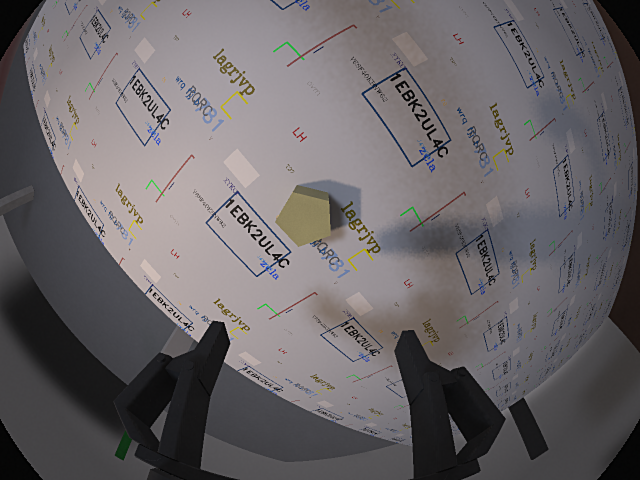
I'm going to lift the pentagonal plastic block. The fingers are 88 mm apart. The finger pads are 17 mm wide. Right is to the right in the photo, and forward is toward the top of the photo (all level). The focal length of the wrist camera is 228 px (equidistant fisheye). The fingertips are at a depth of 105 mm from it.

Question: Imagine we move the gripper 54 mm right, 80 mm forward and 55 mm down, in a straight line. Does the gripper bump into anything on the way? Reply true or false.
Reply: false

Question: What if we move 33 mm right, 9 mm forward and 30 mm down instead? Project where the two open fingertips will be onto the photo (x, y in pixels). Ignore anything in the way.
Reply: (295, 289) and (436, 291)

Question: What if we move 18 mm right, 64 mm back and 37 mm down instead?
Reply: (283, 354) and (390, 355)
